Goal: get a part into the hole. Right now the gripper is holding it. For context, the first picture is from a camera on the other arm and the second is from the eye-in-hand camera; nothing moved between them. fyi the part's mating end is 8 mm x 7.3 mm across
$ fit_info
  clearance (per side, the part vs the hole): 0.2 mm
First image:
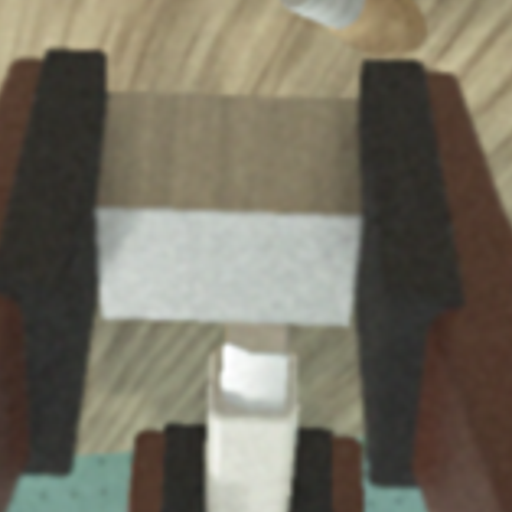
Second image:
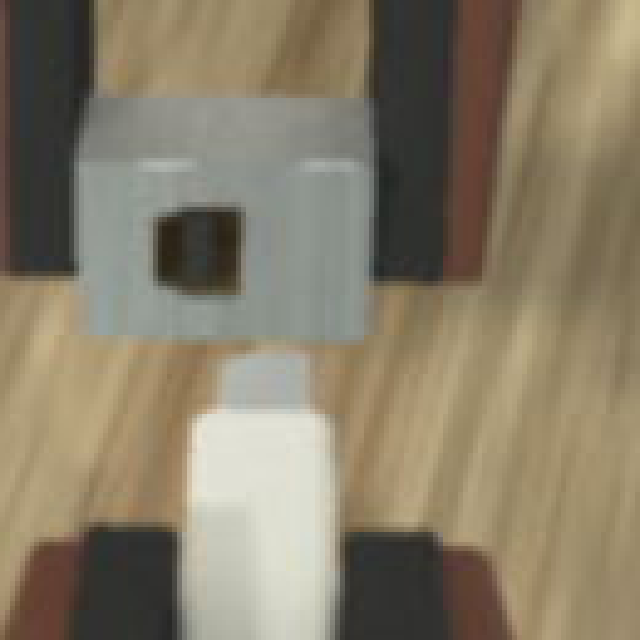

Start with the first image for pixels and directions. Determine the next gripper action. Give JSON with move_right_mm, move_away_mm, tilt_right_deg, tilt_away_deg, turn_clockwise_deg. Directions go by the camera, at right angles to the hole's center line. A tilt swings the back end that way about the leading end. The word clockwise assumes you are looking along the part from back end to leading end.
{"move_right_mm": -5.9, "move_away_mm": -5.1, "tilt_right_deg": 0, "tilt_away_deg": -3, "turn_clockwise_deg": 0}
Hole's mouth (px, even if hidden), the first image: (206, 261)
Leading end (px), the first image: (257, 325)
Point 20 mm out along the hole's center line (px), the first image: (204, 372)
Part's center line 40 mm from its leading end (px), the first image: (247, 494)
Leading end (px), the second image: (263, 394)
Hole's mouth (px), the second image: (197, 251)
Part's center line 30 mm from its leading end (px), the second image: (258, 596)
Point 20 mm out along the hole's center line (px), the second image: (189, 350)
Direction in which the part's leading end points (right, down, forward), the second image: [0.04, -0.59, 0.81]
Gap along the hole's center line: 17 mm
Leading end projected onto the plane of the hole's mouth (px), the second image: (265, 306)
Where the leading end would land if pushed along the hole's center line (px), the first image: (262, 227)
